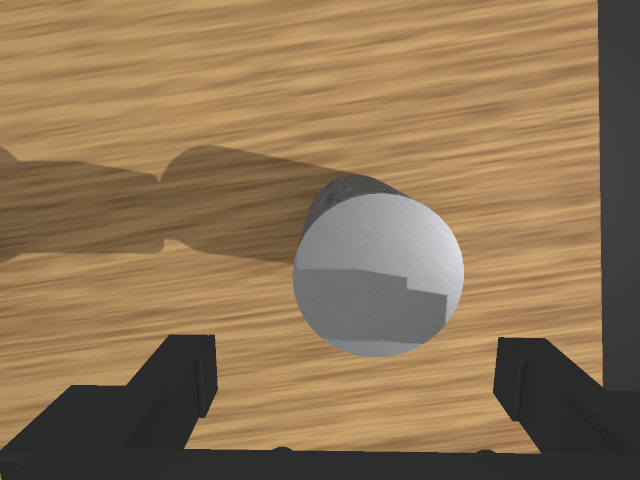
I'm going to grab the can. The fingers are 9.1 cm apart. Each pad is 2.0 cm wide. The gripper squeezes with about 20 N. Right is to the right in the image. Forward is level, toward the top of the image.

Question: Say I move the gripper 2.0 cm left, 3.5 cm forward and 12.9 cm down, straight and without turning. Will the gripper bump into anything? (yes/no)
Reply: yes

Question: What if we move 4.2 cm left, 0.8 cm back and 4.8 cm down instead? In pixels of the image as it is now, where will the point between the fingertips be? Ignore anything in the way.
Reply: [254, 324]

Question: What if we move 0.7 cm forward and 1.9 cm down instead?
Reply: [352, 319]
